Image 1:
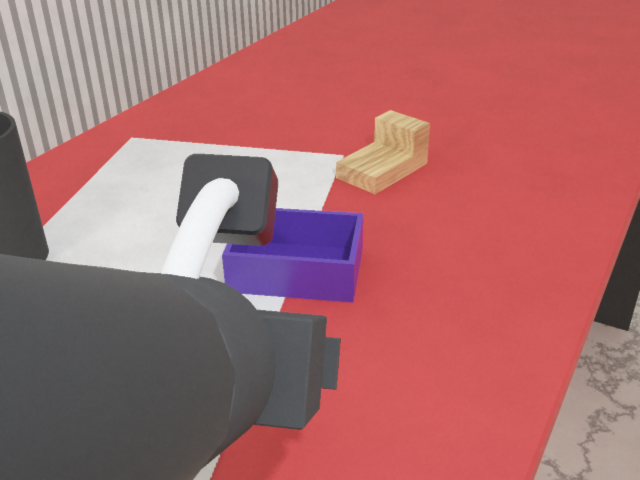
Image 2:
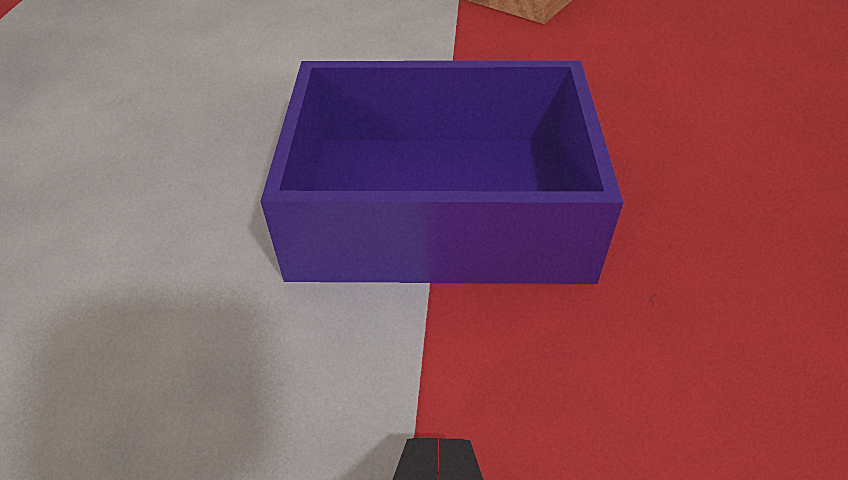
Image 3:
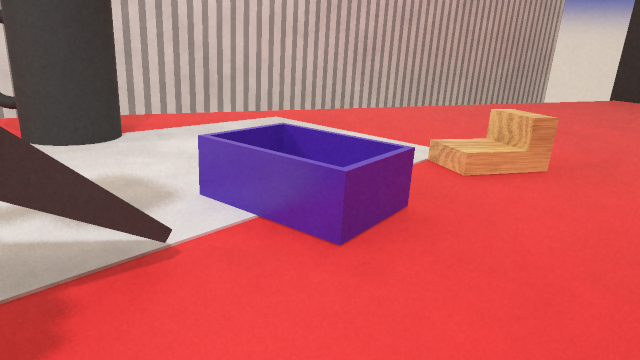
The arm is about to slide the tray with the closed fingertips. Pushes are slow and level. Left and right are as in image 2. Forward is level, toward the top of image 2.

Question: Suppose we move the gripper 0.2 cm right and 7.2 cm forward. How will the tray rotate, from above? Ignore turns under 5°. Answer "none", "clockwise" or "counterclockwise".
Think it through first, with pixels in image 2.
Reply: The push goes from (438, 447) to (442, 215).
In image 2, it goes mostly up.
The center of mass is at (440, 175). Projected to the push's height, it's at (440, 182).
The push's line passes through the center of mass.
Pushing up, through the center of mass, slides it with almost no turn.
Answer: none

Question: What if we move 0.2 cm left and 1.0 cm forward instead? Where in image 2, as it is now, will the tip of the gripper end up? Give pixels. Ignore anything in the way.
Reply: (428, 406)
